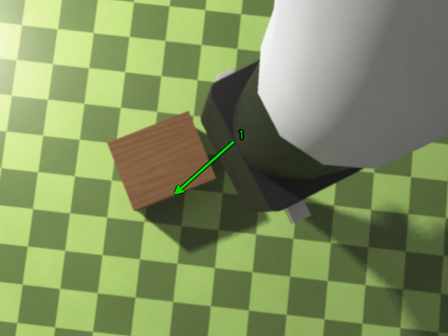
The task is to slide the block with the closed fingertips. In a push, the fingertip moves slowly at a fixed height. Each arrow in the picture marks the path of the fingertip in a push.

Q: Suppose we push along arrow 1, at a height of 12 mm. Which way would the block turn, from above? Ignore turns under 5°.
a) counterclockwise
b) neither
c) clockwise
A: c
